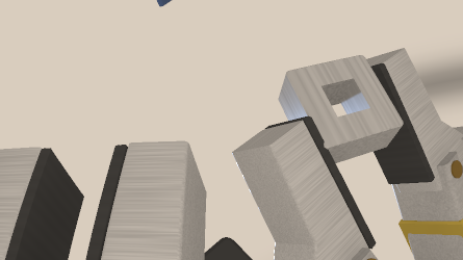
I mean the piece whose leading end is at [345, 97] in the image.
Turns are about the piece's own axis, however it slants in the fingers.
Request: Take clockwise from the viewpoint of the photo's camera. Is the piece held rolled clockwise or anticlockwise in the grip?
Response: clockwise
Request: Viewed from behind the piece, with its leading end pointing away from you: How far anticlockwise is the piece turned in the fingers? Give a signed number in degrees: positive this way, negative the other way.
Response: +22
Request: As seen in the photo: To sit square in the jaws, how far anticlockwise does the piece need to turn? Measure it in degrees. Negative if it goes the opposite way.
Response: +22
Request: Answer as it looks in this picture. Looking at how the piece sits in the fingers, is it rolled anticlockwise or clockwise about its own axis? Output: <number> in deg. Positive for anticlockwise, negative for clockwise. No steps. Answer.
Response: -22
